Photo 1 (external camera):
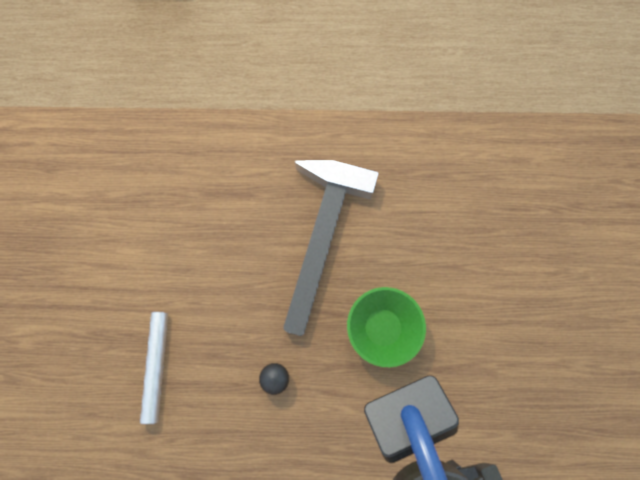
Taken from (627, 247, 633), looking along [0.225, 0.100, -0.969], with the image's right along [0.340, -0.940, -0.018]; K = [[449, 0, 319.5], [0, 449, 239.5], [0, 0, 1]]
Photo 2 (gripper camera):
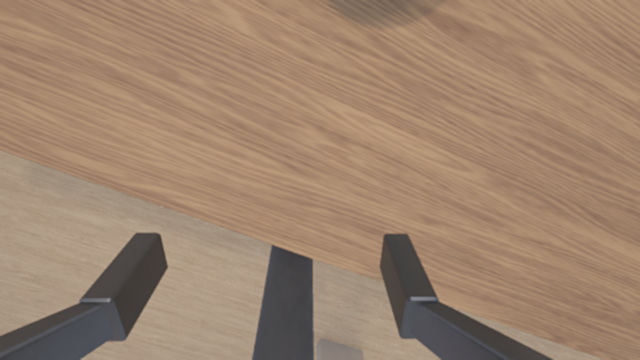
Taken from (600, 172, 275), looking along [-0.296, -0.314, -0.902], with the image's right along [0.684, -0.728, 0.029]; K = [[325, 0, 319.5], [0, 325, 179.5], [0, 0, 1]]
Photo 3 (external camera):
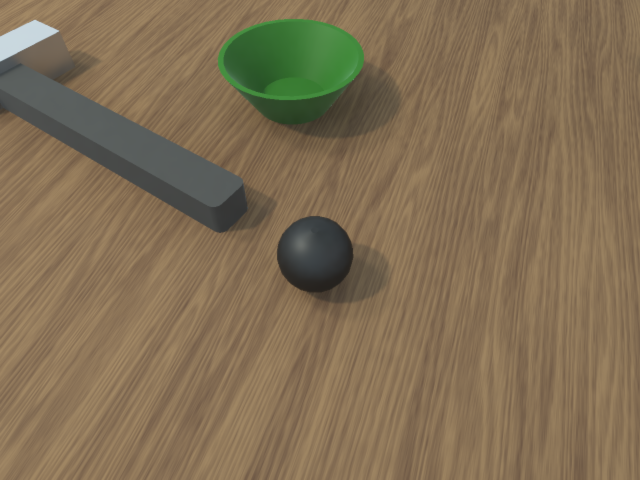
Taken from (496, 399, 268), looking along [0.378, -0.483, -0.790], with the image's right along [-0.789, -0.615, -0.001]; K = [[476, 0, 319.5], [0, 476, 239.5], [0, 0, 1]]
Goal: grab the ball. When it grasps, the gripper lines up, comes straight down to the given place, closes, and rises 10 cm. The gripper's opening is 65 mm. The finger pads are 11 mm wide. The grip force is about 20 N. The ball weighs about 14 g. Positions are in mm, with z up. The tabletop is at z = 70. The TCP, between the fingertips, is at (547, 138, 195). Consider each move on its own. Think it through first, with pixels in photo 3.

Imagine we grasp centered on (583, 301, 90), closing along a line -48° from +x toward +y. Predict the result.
Open fingertips: (299, 201) and (305, 314)
Their height above the table: 20 mm
Way in: clear.
The fingers overlap it by 16 mm from their tips.
Width at the pads: 34 mm
Once gripped, the pads press on it about 10° from head-on.
Weight: about 14 g
Center of mass: (315, 254), 6 mm horizontally from the middle of where it's gripped
The pads can hold that.
Answer: It's held firmly, and lifts cleanly.

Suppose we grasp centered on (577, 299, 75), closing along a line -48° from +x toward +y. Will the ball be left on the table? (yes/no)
Open fingertips: (312, 223) and (320, 335)
Their height above the table: 5 mm
Way in: clear.
The fingers overlap it by 31 mm from their tips.
Width at the pads: 35 mm
Once gripped, the pads press on it head-on.
Weight: about 14 g
Center of mass: (315, 254), 0 mm horizontally from the middle of where it's gripped
The pads can hold that.
Answer: no

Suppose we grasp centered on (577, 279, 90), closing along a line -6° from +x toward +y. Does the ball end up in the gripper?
Open fingertips: (294, 194) and (394, 267)
Their height above the table: 20 mm
Way in: clear.
The fingers overlap it by 10 mm from their tips.
They meet a corner or a slope.
That's too steep for friction to hold.
Answer: No.

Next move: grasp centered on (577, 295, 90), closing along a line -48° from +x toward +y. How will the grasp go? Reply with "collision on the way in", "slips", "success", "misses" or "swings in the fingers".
Open fingertips: (316, 198) and (326, 311)
Their height above the table: 20 mm
Way in: clear.
The fingers overlap it by 15 mm from their tips.
Width at the pads: 34 mm
Once gripped, the pads press on it about 10° from head-on.
Weight: about 14 g
Center of mass: (315, 254), 3 mm horizontally from the middle of where it's gripped
The pads can hold that.
Answer: success

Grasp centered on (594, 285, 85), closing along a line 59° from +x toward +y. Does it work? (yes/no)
Open fingertips: (241, 246) and (364, 209)
Their height above the table: 15 mm
Way in: clear.
The fingers overlap it by 14 mm from their tips.
They only catch its edge, so the first finger pushes it aside.
Answer: no

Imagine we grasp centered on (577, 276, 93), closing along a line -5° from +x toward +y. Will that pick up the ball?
Open fingertips: (295, 189) and (398, 259)
Their height above the table: 23 mm
Way in: clear.
The fingers overlap it by 4 mm from their tips.
They only catch its edge, so the first finger pushes it aside.
Answer: No.
